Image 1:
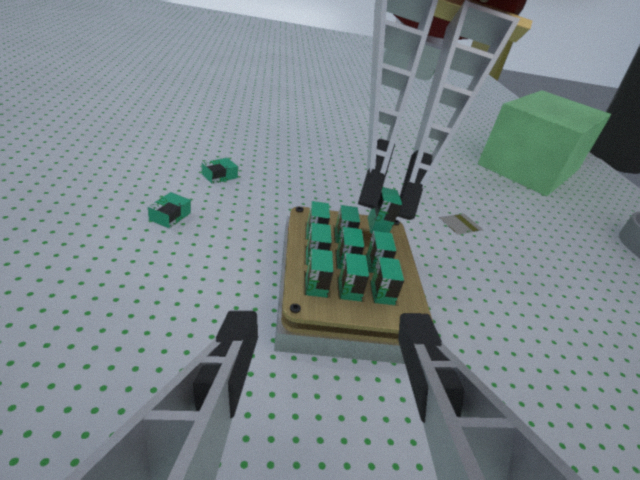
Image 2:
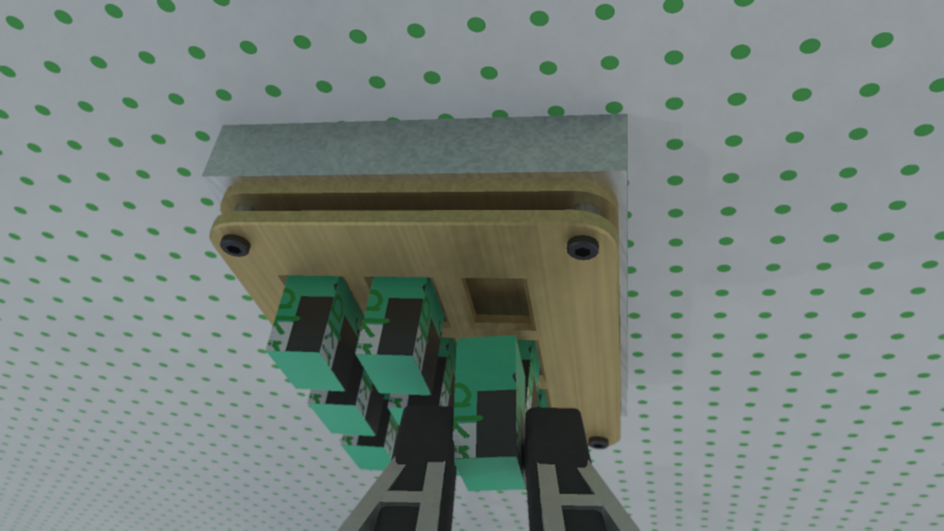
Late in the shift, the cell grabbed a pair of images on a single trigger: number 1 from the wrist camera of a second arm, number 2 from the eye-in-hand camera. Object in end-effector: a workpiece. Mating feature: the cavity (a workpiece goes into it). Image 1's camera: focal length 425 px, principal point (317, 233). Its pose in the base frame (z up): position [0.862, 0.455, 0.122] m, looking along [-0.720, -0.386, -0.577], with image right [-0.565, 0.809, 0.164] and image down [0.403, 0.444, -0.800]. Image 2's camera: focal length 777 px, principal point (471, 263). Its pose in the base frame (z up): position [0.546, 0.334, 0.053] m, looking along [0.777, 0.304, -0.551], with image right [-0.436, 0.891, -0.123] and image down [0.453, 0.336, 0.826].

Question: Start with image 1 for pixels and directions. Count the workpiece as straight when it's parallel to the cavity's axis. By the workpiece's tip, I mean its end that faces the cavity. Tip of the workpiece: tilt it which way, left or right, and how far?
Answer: 5.5° to the right
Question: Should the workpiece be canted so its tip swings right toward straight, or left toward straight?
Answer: Right
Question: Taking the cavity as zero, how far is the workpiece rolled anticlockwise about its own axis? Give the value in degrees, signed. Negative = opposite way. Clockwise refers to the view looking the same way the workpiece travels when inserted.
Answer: -0.4
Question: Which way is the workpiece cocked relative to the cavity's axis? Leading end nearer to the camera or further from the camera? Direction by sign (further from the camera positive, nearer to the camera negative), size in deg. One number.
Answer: -1.7
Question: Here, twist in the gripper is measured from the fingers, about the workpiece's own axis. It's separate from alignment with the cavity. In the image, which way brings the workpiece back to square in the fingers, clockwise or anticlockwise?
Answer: clockwise
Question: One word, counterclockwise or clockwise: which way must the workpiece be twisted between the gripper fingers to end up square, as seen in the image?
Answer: clockwise
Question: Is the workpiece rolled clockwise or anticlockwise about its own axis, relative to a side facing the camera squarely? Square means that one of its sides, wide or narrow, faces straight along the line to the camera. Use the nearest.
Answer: anticlockwise
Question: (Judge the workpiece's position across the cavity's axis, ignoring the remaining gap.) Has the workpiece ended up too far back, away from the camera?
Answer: No
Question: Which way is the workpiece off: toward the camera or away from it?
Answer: Toward the camera, 2 mm.
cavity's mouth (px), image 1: (373, 238)
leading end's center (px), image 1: (377, 227)
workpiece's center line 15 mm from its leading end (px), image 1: (386, 206)
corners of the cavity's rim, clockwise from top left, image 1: (362, 229), (380, 231), (384, 248), (365, 245)
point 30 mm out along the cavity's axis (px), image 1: (385, 195)
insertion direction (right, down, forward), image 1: [-0.16, 0.80, 0.58]
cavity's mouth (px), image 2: (496, 305)
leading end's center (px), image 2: (492, 357)
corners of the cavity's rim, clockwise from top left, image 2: (459, 280), (521, 281), (531, 328), (474, 326)
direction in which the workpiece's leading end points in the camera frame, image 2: [0.02, -0.82, 0.57]
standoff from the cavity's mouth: 10 mm
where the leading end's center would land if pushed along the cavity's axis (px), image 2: (497, 311)
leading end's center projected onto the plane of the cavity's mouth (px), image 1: (373, 240)
